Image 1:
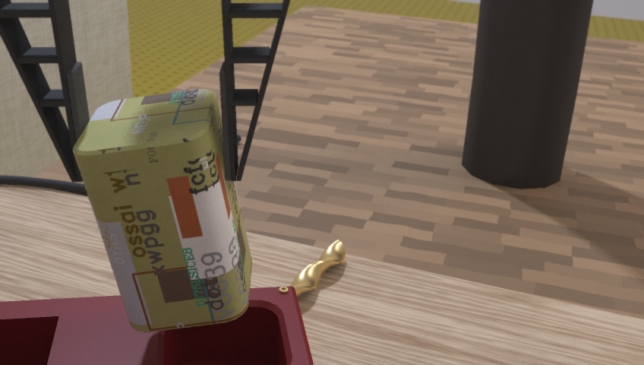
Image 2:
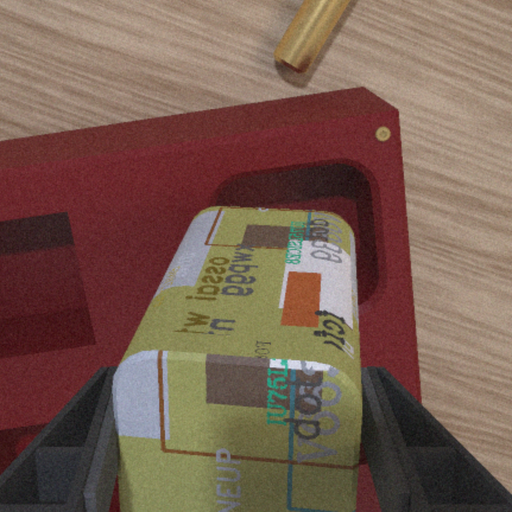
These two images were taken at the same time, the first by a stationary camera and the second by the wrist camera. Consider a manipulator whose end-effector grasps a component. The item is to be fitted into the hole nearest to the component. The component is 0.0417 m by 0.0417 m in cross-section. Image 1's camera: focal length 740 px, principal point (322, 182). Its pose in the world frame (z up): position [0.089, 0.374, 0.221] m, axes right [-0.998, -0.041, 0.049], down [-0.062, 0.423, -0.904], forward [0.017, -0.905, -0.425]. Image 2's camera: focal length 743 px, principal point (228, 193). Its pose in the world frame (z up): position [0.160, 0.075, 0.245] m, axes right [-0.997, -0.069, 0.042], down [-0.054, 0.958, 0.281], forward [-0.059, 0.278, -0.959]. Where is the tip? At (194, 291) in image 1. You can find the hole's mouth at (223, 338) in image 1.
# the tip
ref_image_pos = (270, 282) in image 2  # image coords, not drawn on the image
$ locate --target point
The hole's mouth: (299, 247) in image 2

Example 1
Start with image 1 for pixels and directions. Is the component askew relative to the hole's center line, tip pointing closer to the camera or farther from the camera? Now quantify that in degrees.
2° farther
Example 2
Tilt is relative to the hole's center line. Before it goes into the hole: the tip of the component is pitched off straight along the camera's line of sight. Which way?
Away from the lens
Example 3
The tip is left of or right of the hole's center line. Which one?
Left
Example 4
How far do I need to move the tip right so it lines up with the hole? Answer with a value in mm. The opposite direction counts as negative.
+10.5
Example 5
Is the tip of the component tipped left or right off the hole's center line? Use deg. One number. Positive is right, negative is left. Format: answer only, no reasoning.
+11
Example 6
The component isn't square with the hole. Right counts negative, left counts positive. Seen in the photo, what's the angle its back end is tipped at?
11°
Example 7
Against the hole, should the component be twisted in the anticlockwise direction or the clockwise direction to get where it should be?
anticlockwise
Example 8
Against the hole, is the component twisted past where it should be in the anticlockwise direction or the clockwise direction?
clockwise
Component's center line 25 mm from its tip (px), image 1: (178, 234)
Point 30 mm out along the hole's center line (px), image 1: (223, 270)
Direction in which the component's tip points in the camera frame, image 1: [0.13, 0.87, 0.48]
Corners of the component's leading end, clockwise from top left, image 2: (192, 207), (352, 214), (344, 355), (195, 344)
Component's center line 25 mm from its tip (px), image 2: (260, 332)
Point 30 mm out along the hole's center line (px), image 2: (315, 289)
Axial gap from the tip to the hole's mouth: 21.6 mm
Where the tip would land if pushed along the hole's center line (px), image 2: (262, 252)
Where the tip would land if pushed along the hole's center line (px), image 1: (195, 340)
